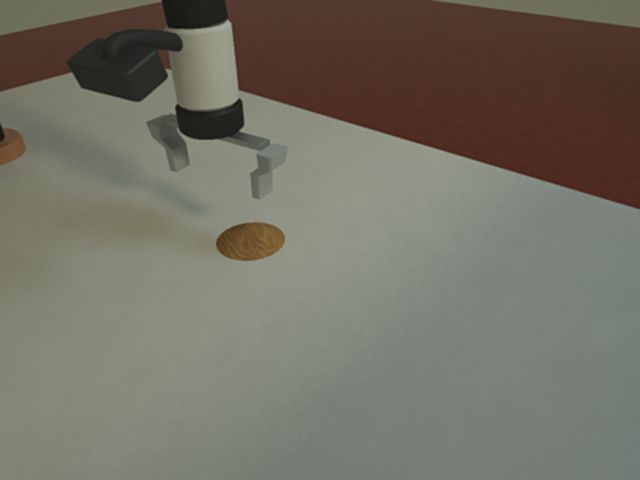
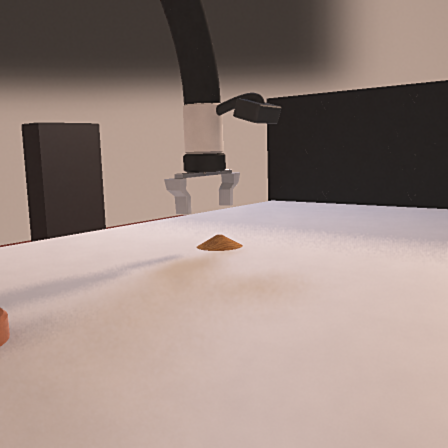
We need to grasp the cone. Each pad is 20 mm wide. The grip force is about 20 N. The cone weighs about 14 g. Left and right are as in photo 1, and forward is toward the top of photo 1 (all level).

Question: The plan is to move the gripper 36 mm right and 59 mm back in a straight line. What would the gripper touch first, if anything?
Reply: Nothing
